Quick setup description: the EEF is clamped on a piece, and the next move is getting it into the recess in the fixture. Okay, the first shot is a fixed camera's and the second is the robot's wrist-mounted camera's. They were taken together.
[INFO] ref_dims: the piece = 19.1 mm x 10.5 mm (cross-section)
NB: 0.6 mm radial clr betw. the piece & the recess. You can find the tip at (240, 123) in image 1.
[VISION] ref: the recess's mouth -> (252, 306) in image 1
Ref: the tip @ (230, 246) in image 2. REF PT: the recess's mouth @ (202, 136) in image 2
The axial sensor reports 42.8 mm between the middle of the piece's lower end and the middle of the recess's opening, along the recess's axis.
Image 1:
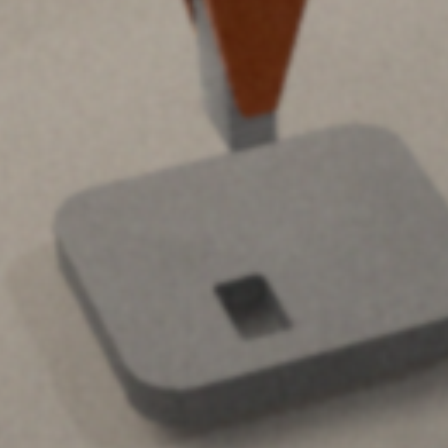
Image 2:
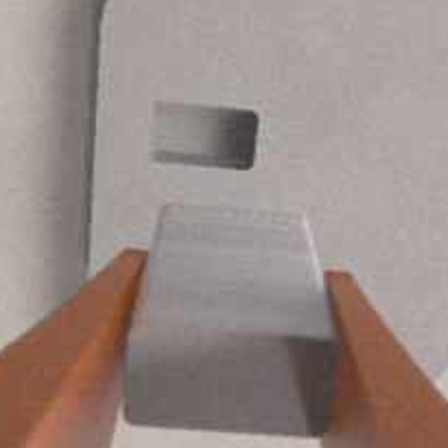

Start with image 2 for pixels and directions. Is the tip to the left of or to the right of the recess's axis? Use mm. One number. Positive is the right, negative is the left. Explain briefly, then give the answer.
Tip at (230, 246), recess at (202, 136)
Gap along the axis ≈ 42.8 mm
Pushed straight in, it lands at (240, 147)
Its miss has a component of 39.8 px to the right
Scale that way ≈ 5.44 px/mm
Offset = 39.8 / 5.44 = 7.3 mm
So: +7.3

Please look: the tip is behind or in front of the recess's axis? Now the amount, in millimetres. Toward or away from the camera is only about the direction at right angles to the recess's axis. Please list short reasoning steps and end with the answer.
Image 2: tip at (230, 246), recess at (202, 136)
Image 1: tip at (240, 123), recess at (252, 306)
Let g be the gap along the axis, d the offset away from image 2's camera, and s the offset to the right in image 2
s ≈ 7.3 mm
In image 2 it looks 12.7 mm out along the axis: 0.29 g + 0.95 d - 0.09 s = 12.7
In image 1 it looks 37.7 mm out along the axis: 0.77 g + 0.15 d + 0.62 s = 37.7
Solving: g = 42.9 mm, d = 1.0 mm
So: Behind, 1.0 mm
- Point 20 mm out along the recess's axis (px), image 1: (249, 232)
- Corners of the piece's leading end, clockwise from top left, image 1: (200, 106), (248, 94), (280, 141), (231, 154)
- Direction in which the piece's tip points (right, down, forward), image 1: [0.02, 0.85, 0.53]
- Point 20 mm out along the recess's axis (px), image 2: (192, 171)
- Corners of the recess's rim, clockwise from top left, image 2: (149, 99), (259, 111), (253, 171), (145, 160)
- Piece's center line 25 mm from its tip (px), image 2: (230, 352)
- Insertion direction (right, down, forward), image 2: [0.01, -0.26, 0.97]
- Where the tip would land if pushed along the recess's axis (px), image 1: (247, 285)
